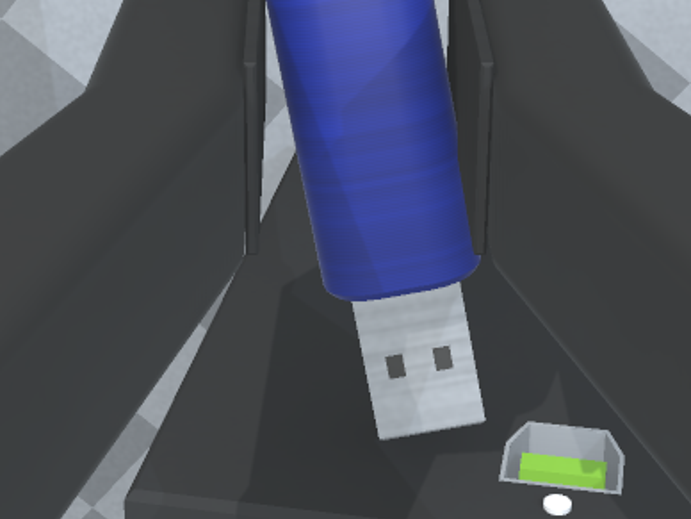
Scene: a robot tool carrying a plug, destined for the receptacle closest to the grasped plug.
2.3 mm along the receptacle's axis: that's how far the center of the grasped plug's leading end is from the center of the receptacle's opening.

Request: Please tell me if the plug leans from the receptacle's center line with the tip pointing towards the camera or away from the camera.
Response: towards

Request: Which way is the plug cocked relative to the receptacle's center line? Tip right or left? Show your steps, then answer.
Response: Tip at [430, 412]
30 mm back along its center line: [357, 34]
If it were straight, that would be at [441, 46]
The difference has a component of 87.8 px left
At about 13.98 px/mm, that's 87.8 / 13.98 = 6.3 mm
Its back end leans asin(6.3 / 30) = 12° that way, so its tip points right
Answer: right

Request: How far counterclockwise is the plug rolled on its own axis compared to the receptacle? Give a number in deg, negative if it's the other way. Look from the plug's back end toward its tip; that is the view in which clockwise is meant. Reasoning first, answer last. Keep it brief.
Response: Across its tip, its midline runs from [378, 421] to [482, 403]
Matched to the receptacle, that would run from [379, 417] to [482, 407]
So it's rolled about 11° counterclockwise
Answer: 11

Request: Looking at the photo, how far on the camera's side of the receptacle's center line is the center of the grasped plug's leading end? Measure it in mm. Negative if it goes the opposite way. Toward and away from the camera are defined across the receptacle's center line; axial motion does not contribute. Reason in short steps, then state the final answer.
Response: Tip at [430, 412], receptacle at [563, 456]
Gap along the axis ≈ 2.3 mm
Pushed straight in, it lands at [429, 438]
Its miss has a component of 8.9 px away from the camera
Scale that way ≈ 7.39 px/mm
Offset = 8.9 / 7.39 = 1.2 mm
Answer: -1.2

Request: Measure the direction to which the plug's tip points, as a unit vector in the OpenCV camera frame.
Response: [0.19, 0.96, 0.22]
